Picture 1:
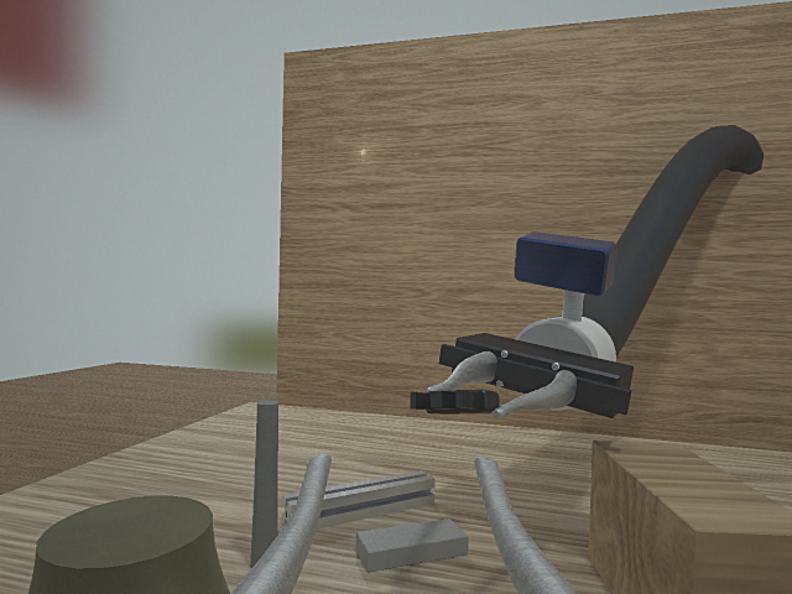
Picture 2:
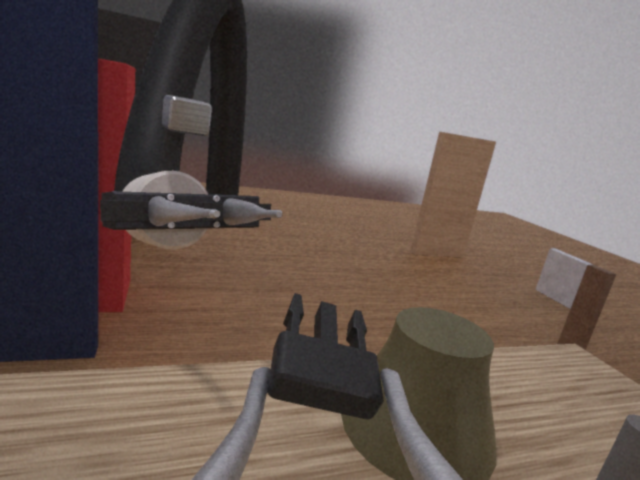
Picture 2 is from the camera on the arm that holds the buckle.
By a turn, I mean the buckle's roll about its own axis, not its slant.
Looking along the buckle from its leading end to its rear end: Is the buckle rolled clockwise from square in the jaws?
No
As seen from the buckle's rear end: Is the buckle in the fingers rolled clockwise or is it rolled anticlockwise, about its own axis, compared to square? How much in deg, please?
Clockwise, 17.5°
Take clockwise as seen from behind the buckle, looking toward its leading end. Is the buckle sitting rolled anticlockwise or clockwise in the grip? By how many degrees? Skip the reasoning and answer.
Clockwise, 17.5°
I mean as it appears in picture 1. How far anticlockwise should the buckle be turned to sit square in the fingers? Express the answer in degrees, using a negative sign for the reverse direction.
-17.5
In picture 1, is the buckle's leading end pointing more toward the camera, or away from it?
Toward
